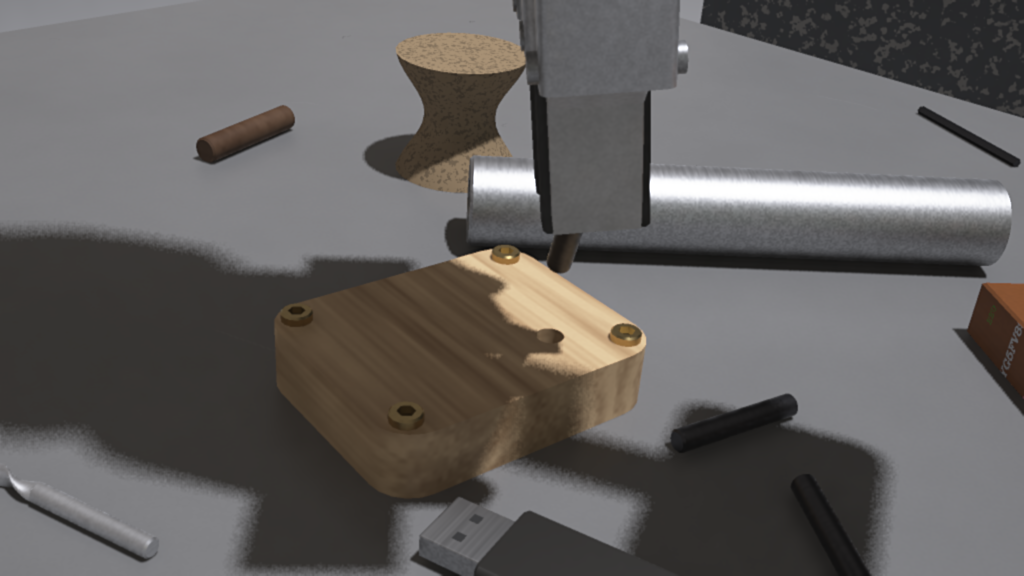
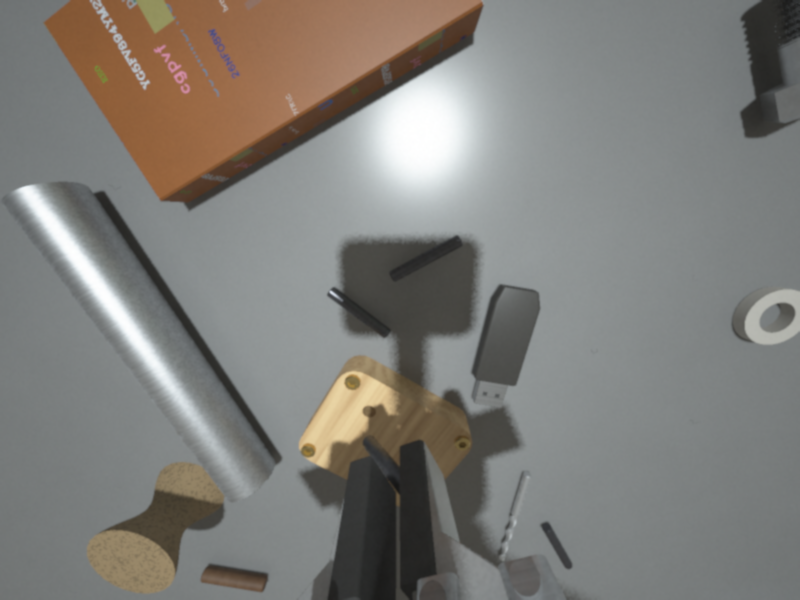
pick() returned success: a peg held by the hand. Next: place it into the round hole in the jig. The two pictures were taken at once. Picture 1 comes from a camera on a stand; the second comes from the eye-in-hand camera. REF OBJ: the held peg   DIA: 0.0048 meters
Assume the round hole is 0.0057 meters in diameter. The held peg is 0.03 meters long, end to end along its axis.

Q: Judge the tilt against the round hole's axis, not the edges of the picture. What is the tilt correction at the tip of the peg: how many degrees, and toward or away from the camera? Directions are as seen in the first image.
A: 32° toward the camera

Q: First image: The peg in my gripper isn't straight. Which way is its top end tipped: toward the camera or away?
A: Toward the camera.

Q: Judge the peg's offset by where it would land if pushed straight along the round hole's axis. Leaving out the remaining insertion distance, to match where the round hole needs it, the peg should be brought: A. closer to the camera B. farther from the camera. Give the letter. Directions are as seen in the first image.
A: B

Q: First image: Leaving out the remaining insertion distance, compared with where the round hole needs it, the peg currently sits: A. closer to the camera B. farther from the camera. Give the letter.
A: A

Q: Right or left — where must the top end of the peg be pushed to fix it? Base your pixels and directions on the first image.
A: It must be pushed to the left.

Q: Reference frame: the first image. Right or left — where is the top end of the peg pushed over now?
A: It is pushed over to the right.
